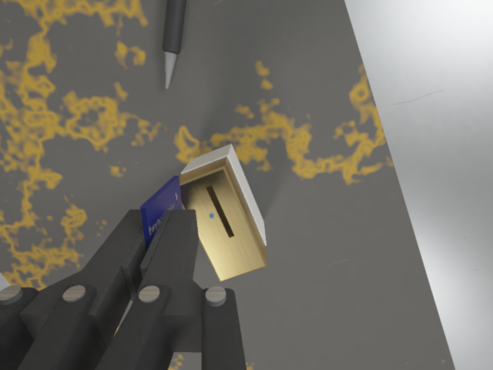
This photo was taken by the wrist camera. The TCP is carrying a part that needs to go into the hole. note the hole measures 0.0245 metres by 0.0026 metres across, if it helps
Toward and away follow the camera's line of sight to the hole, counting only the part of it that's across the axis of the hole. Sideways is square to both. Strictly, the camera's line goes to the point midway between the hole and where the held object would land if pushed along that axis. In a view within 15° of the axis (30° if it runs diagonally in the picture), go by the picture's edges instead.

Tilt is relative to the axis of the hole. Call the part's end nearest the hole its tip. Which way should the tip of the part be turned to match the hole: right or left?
Left

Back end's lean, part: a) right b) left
b

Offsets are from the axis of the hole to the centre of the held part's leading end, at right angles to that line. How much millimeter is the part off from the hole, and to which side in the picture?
16.9 mm to the left

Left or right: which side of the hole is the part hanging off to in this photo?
left

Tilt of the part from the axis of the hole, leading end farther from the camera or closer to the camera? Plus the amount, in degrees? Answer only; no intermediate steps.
Closer, 2.9°

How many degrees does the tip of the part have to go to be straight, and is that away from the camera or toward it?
2.9°, away from the camera

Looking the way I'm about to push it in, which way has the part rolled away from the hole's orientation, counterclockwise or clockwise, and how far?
Clockwise, 21.1°.
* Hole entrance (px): (220, 212)
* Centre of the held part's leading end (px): (179, 204)
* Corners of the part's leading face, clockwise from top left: (174, 175), (179, 175), (184, 230), (179, 230)
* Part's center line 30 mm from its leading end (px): (150, 240)
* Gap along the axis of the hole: 2.3 mm
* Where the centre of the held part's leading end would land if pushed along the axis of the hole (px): (180, 202)
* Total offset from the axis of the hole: 17.0 mm
